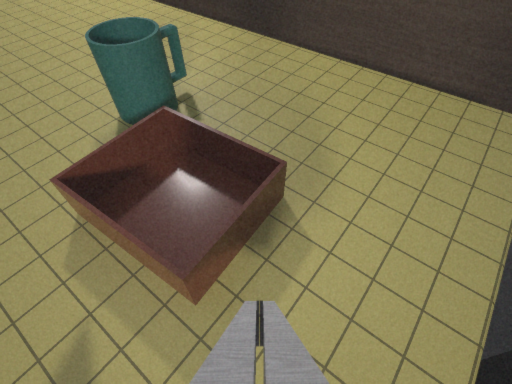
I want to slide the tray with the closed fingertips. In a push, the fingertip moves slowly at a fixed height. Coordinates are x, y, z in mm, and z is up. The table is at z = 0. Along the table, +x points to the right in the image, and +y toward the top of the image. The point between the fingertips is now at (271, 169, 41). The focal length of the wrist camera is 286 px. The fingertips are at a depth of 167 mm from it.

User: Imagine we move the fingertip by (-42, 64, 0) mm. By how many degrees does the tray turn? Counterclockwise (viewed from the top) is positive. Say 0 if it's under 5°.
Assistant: 0
